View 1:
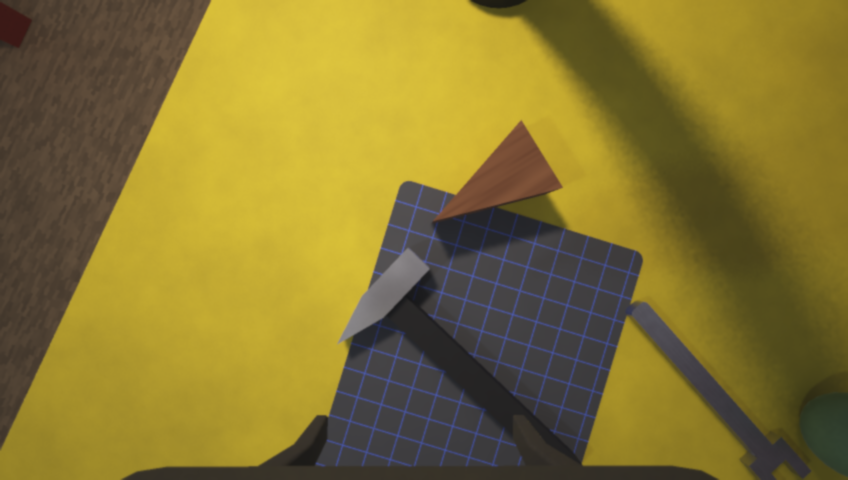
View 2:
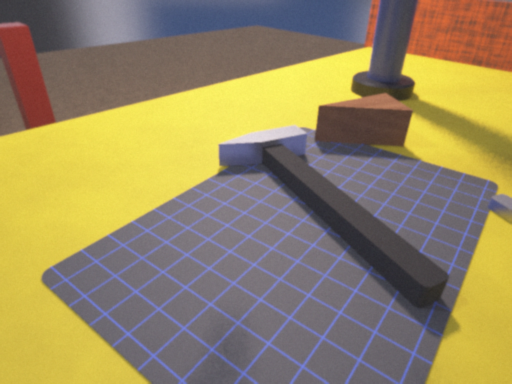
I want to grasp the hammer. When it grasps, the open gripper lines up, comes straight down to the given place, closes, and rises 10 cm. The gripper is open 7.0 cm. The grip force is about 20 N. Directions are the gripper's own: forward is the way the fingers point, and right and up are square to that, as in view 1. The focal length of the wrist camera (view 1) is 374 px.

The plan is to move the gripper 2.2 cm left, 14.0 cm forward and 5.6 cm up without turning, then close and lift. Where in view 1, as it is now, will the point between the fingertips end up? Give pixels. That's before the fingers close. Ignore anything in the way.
(391, 260)

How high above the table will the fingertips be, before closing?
1.6 cm

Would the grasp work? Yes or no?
No

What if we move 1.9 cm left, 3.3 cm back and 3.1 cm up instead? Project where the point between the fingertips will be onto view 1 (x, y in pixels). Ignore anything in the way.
(354, 377)

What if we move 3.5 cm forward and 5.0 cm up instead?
(420, 284)
